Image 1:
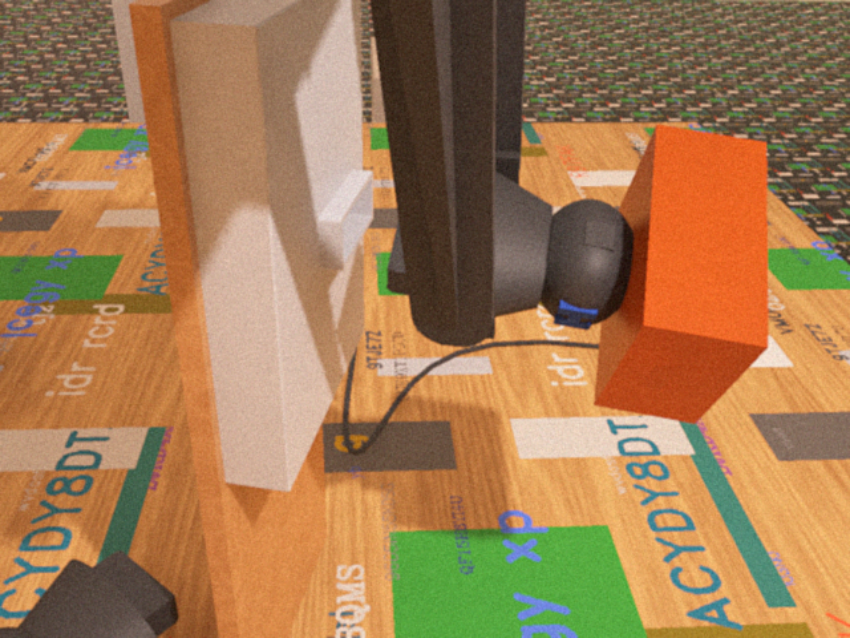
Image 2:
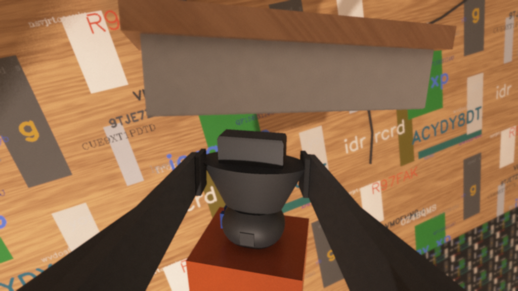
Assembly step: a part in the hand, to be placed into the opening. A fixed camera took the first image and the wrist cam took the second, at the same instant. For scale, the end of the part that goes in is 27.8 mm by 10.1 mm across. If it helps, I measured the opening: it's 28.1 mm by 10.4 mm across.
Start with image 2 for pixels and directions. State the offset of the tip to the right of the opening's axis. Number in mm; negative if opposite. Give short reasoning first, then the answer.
Tip at [252, 134], opening at [267, 107]
Gap along the axis ≈ 11.2 mm
Pushed straight in, it lands at [252, 107]
Its miss has a component of 14.3 px left
Scale that way ≈ 2.4 px/mm
Offset = 14.3 / 2.4 = 6.0 mm
=> -6.0
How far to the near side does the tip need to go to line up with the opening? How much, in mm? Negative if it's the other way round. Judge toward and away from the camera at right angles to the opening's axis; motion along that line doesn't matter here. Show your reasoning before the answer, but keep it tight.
Image 2: tip at [252, 134], opening at [267, 107]
Image 1: tip at [397, 229], opening at [358, 218]
Let g be the gap along the axis, d the offset away from image 2's camera, and s the offset to the right in image 2
s ≈ -6.0 mm
In image 2 it looks 11.5 mm out along the axis: 0.99 g - 0.11 d = 11.5
In image 1 it looks 1.6 mm across the axis (down is positive): 0.72 d - 0.7 s = 1.6
Solving: g = 11.2 mm, d = -3.6 mm
=> -3.6
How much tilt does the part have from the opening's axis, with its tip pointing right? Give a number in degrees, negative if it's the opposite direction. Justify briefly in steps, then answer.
Tip at [252, 134]
50 mm back along its center line: [253, 232]
If it were straight, that would be at [251, 240]
The difference has a component of 2.1 px right
At about 2.12 px/mm, that's 2.1 / 2.12 = 1.0 mm
Its rear end leans asin(1.0 / 50) = 1° that way, so its tip points left
=> -1
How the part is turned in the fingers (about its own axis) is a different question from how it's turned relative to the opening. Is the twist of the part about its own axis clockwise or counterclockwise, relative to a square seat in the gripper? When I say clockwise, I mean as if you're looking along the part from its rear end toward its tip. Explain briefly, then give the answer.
Across its tip, its midline runs from [222, 132] to [283, 136]
Square in the fingers, that would run from [220, 134] to [283, 134]
So it's rolled about 13° counterclockwise
=> counterclockwise
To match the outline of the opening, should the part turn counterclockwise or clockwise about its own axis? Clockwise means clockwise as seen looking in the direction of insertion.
clockwise
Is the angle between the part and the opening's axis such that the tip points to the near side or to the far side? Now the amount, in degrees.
near side, 7°
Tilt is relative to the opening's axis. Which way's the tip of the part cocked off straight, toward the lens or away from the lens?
Toward
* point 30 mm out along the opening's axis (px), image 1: [481, 231]
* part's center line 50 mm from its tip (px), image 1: [611, 267]
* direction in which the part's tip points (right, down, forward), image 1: [-0.98, -0.18, 0.05]
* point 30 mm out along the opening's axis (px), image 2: [265, 174]
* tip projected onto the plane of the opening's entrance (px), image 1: [351, 225]
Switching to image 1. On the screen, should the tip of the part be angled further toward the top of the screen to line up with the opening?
No
